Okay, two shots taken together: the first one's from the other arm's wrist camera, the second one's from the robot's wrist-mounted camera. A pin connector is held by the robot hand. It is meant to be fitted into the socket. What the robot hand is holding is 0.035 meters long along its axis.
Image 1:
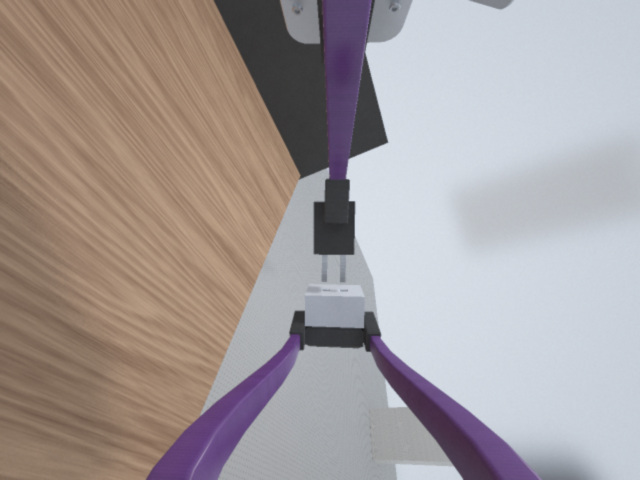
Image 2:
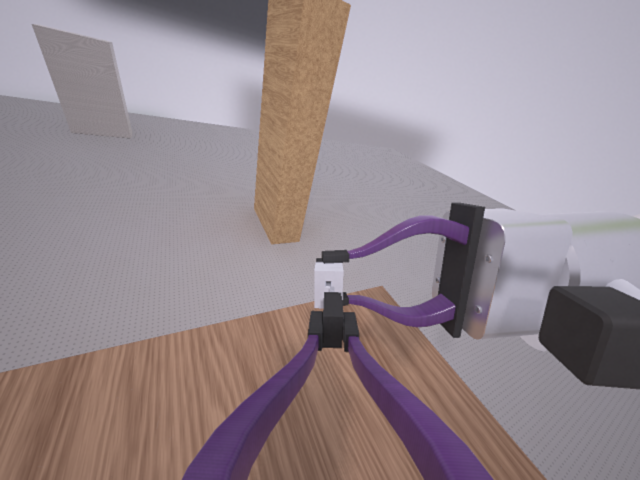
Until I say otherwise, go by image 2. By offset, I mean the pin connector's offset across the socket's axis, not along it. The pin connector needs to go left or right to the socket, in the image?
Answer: Left
